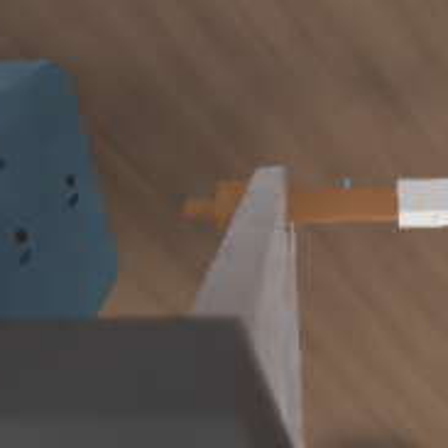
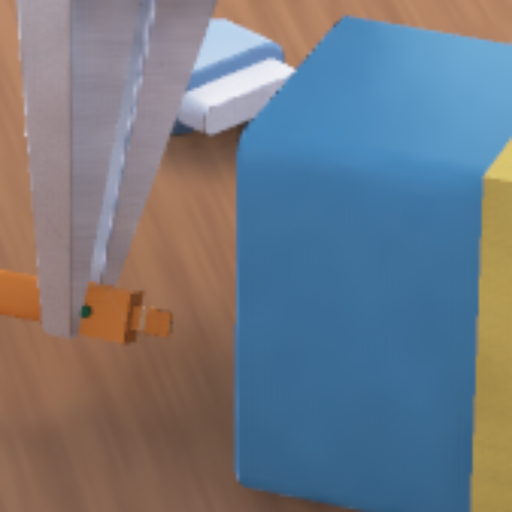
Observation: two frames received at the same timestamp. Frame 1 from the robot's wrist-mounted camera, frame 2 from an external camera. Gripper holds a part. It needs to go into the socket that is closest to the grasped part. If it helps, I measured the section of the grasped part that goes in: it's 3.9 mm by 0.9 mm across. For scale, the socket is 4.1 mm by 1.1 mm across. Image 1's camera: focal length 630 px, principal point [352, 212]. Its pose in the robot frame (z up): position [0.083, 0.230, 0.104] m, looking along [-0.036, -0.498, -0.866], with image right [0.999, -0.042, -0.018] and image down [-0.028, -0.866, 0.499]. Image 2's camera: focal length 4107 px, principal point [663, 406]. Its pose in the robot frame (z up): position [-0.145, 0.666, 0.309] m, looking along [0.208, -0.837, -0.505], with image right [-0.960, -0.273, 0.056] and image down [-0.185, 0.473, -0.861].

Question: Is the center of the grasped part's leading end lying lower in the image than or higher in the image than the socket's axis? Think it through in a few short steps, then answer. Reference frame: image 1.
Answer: Tip at [185, 209], socket at [74, 199]
Gap along the axis ≈ 18.8 mm
Pushed straight in, it lands at [75, 212]
Its miss has a component of 12.4 px toward the bottom of the picture
Scale that way ≈ 5.93 px/mm
Offset = 12.4 / 5.93 = 2.1 mm
Answer: lower

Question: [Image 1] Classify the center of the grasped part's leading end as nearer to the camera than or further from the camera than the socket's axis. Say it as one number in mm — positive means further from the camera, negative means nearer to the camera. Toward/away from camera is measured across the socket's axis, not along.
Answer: 0.0
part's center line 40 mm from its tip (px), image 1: [425, 202]
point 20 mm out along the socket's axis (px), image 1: [192, 196]
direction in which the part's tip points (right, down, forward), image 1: [-1.00, 0.03, 0.04]
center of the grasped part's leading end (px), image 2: [170, 325]
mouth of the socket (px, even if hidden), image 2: [287, 360]
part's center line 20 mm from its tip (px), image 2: [43, 300]
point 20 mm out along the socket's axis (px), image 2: [158, 335]
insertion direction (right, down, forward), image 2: [0.96, 0.19, -0.21]
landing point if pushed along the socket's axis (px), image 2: [292, 348]
